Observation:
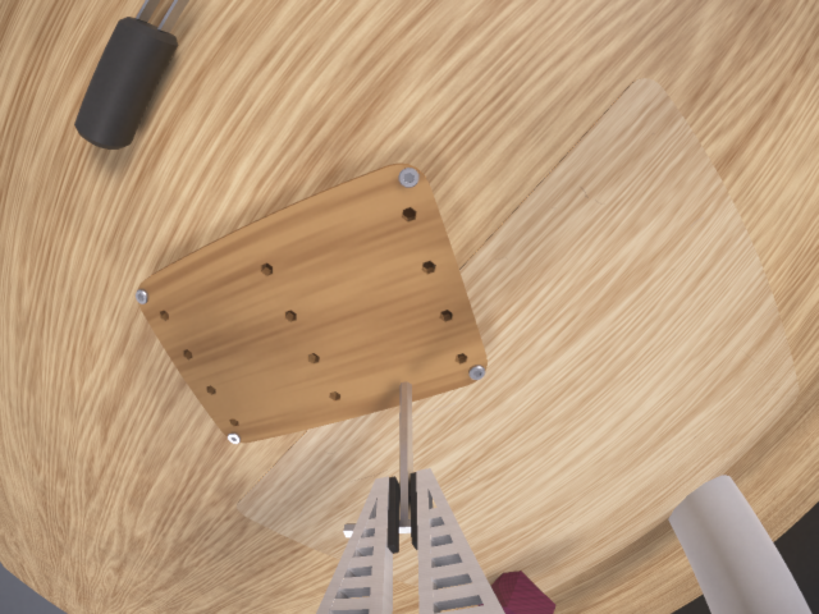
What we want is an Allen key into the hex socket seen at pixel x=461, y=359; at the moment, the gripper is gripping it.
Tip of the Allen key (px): (405, 384)
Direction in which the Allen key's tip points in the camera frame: [-0.01, -0.63, 0.78]
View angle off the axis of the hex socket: 34 degrees
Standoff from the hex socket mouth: 5 mm
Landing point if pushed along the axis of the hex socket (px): (405, 376)
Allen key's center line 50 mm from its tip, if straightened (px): (406, 488)

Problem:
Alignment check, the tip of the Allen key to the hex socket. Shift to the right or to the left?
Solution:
Right

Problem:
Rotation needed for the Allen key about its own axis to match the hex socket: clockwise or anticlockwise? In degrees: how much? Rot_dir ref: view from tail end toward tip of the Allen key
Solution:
Hard to tell from this view: probably between 21 degrees clockwise and 8 degrees anticlockwise. A closer look or another angle would help.

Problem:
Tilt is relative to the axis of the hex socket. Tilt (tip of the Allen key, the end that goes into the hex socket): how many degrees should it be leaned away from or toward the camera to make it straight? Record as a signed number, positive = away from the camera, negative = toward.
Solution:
14°

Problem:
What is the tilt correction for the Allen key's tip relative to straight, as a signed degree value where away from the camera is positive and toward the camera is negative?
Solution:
+14°

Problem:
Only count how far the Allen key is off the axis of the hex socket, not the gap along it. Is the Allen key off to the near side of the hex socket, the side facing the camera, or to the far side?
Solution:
far

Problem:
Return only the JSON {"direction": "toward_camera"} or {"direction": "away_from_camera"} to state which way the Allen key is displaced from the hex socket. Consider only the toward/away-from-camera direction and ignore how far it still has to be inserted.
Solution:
{"direction": "away_from_camera"}

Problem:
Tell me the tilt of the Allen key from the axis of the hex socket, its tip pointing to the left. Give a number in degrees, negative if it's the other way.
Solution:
-2
